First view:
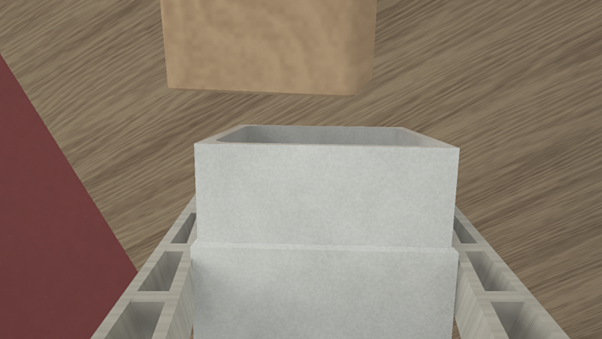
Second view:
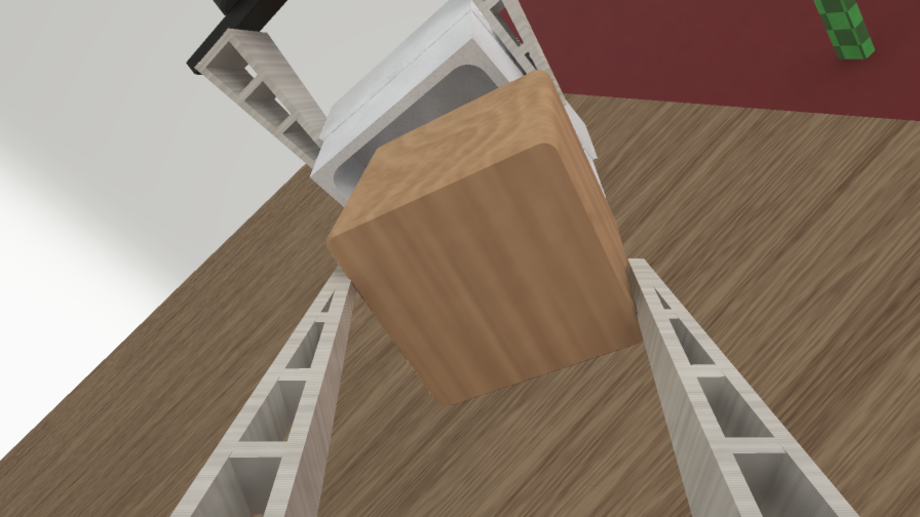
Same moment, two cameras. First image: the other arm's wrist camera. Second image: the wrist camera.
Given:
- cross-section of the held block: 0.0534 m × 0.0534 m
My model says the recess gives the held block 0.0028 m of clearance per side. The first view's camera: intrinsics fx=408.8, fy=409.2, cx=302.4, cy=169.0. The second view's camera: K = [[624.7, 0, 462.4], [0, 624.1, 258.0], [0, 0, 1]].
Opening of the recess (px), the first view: (323, 133)
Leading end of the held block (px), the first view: (282, 83)
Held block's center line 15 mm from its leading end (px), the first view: (282, 35)
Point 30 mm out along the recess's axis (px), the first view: (325, 37)
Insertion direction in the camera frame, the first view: [-0.01, 0.98, 0.18]
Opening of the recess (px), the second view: (459, 187)
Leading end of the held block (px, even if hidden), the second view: (497, 191)
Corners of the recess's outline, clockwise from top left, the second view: (325, 178), (470, 55), (590, 196), (450, 289)
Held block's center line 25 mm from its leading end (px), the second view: (493, 233)
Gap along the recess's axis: 15.7 mm
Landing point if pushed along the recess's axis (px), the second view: (495, 165)
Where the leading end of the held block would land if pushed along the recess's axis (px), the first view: (282, 132)
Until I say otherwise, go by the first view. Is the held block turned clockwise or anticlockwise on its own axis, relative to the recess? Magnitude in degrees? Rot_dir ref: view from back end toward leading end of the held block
12 deg clockwise
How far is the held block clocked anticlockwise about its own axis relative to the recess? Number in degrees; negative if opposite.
-12
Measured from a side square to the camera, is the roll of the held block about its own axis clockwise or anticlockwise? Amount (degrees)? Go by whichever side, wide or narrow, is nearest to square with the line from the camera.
17 deg clockwise
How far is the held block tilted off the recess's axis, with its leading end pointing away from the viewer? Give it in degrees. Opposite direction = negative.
+8
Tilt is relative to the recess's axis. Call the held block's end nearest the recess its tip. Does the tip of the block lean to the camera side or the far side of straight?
It leans to the far side, by 8°.
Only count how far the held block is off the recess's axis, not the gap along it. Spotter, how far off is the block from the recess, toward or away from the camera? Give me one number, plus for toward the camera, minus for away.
-1.6 mm
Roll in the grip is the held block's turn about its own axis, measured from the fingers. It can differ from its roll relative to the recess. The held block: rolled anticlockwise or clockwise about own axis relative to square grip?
Anticlockwise
